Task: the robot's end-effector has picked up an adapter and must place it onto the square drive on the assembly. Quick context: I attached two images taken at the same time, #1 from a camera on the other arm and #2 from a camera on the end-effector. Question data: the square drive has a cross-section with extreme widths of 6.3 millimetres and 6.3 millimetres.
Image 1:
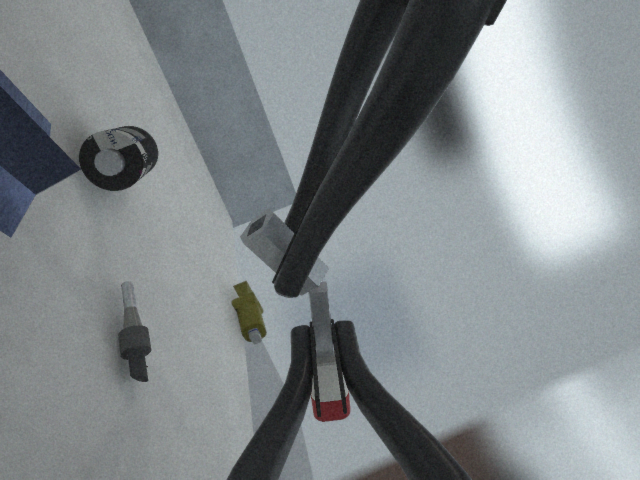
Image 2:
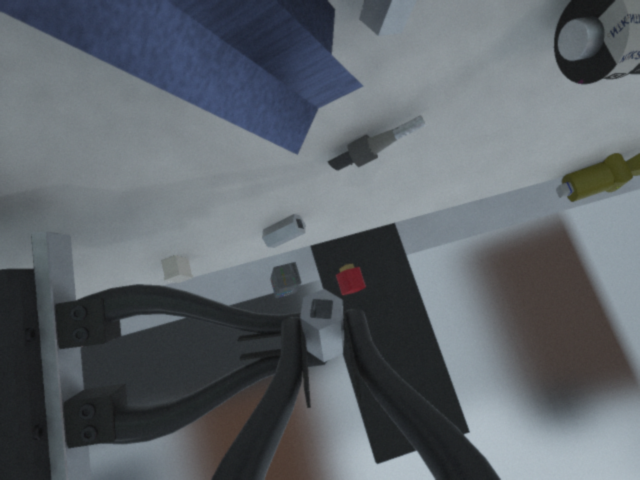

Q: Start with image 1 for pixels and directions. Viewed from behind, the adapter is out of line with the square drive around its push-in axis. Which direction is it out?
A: Clockwise
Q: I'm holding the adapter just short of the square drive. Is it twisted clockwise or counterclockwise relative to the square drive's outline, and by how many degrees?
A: Clockwise, 13 degrees.
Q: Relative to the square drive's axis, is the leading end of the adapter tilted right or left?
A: Right
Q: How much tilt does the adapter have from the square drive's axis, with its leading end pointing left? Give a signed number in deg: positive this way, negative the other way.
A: -34
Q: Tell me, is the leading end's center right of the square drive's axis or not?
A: No
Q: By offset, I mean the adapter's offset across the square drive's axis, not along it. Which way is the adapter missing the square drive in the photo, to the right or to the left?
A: It's missing it to the left.
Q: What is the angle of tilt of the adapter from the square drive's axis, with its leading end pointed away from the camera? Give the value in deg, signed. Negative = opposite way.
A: 4
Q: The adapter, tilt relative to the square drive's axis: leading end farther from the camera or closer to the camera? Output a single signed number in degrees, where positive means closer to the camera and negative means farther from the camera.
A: -4
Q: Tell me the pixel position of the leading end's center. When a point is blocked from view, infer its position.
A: (312, 278)
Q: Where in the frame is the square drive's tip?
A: (317, 287)
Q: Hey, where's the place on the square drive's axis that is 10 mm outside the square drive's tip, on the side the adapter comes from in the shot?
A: (314, 261)
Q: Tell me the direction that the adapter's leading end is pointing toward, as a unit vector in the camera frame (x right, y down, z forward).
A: [0.63, 0.64, 0.43]
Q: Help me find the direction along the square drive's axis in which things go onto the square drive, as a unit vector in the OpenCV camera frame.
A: [0.09, 0.89, 0.45]
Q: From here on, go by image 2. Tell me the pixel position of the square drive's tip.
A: (326, 345)
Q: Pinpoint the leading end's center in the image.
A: (326, 343)
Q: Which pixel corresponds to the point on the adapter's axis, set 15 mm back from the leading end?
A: (323, 324)
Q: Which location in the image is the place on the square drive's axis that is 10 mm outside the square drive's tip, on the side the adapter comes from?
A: (328, 350)
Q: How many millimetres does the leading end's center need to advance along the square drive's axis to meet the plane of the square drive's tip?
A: 3.8 mm
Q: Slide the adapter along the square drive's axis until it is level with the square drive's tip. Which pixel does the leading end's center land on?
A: (325, 341)
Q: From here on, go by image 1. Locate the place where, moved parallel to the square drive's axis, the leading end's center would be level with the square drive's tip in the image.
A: (313, 288)
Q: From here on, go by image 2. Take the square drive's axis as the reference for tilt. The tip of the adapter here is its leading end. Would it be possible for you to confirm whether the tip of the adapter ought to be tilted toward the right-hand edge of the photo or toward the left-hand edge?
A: It ought to be tilted toward the left-hand edge.
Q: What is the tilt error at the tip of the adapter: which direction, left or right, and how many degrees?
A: Right, 7°
